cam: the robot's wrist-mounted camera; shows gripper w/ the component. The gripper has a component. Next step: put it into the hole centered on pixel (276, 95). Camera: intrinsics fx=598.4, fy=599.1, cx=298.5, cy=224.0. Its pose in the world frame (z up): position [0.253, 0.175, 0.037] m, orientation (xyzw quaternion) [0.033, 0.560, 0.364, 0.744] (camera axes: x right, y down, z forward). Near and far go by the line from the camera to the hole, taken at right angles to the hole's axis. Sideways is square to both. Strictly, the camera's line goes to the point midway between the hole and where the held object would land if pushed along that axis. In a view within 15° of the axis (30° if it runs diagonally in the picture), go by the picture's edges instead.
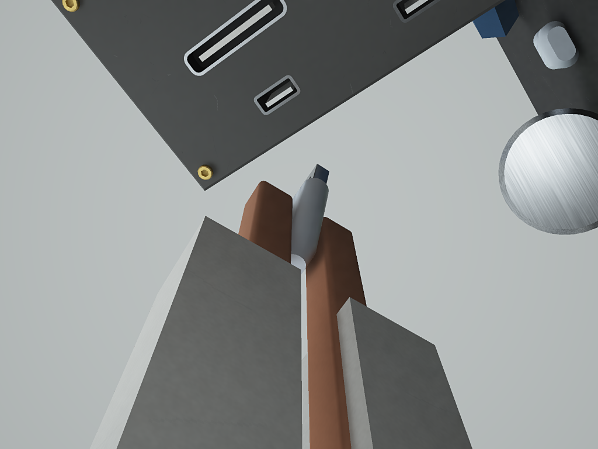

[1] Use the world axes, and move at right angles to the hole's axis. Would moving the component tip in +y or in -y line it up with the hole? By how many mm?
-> 26.0 mm -y

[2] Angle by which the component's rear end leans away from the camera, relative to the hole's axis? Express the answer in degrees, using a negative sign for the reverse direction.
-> 0.0

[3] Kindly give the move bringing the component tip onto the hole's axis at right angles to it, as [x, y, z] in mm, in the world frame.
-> [1.2, -26.0, -3.2]

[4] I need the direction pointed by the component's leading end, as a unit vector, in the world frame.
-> [1.00, 0.04, 0.00]

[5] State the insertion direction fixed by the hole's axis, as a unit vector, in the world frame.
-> [1.00, 0.04, 0.00]

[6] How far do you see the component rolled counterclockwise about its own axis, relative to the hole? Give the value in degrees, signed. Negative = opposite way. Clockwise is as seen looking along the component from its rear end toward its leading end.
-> 22.9

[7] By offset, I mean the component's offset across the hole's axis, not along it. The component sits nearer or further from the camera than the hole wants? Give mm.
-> Further, 17.1 mm.

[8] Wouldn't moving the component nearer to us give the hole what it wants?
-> Yes

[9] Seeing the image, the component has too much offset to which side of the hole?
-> The right

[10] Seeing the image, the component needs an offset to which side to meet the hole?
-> The left
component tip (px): [312, 182]
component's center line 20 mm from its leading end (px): [304, 212]
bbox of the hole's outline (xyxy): [256, 77, 298, 112]
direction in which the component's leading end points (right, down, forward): [0.13, -0.47, 0.87]
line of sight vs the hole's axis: 18.9 deg
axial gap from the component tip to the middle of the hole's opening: 10.9 mm
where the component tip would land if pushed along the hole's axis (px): [316, 168]
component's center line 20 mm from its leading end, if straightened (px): [304, 212]
